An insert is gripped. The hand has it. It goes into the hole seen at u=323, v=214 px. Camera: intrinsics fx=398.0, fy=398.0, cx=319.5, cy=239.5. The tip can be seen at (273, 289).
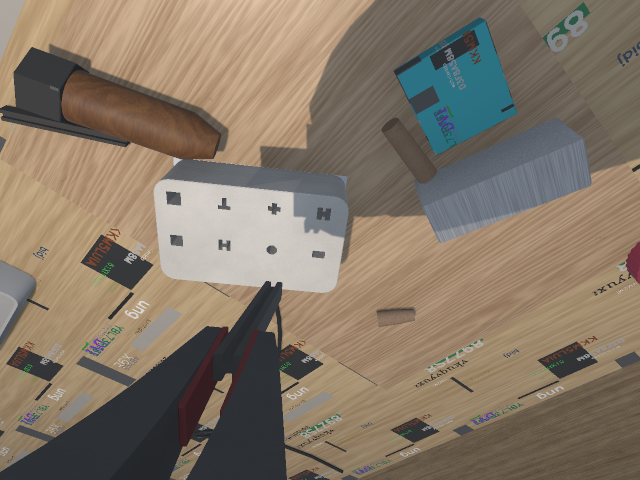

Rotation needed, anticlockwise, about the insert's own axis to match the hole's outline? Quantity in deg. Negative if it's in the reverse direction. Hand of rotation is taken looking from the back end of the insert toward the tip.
-3

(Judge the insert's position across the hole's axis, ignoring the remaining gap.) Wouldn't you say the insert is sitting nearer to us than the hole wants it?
No

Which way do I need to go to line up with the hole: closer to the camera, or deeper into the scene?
Closer to the camera.

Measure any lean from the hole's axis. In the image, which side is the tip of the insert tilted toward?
Right

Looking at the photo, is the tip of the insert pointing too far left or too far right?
It's pointing too far right.

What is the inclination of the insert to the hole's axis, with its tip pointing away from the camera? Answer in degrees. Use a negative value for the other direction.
20

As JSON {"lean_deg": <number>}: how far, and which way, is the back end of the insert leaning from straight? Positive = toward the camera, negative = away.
{"lean_deg": 20}

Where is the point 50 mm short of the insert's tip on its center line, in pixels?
(249, 331)

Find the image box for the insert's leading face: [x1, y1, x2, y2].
[265, 281, 282, 298]

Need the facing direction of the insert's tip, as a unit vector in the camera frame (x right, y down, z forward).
[0.05, -0.15, 0.99]

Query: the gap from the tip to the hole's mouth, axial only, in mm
79.4 mm

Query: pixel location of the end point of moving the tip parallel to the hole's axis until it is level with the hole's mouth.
(287, 214)
